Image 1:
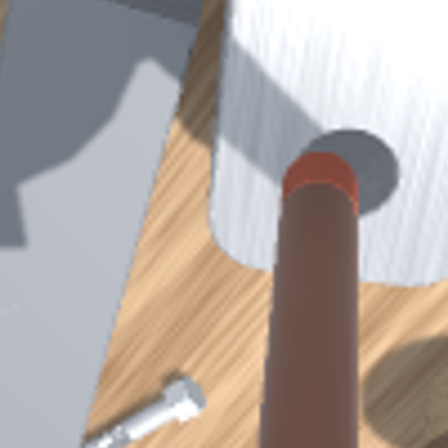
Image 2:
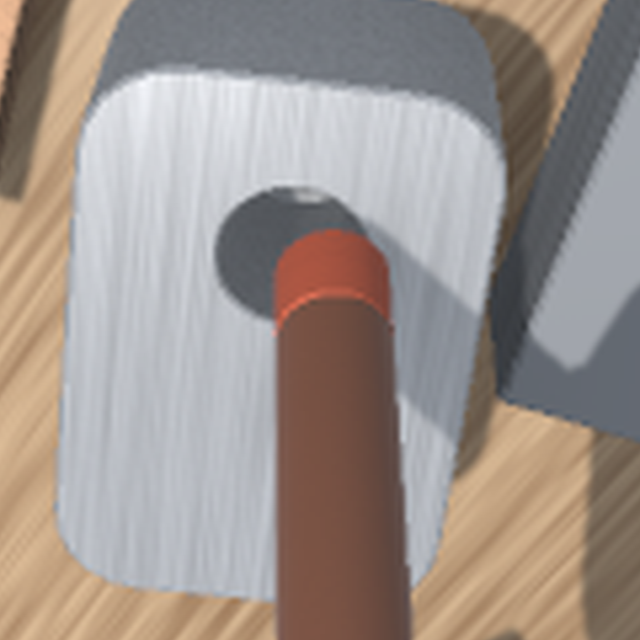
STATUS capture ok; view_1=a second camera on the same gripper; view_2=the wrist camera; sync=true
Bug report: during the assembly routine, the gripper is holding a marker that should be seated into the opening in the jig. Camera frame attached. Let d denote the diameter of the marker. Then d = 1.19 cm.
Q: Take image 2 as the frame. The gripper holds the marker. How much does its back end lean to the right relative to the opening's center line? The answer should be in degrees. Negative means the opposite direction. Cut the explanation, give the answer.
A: 3
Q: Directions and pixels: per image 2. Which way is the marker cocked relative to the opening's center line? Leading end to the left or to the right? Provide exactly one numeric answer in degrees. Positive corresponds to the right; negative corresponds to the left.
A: -3
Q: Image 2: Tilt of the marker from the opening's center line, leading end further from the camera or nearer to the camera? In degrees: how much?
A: Nearer, 10°
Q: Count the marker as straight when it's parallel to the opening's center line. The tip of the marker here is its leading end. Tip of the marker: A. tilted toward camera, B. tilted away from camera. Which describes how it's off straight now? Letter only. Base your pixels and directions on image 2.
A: A
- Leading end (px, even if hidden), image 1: [319, 185]
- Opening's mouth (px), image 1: [346, 176]
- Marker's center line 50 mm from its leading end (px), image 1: [312, 342]
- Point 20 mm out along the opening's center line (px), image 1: [350, 251]
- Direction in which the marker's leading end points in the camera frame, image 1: [0.04, -0.61, 0.79]
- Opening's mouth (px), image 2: [292, 257]
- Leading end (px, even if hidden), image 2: [332, 270]
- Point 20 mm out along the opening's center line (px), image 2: [285, 344]
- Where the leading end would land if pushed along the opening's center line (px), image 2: [332, 259]
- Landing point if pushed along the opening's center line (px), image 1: [319, 174]
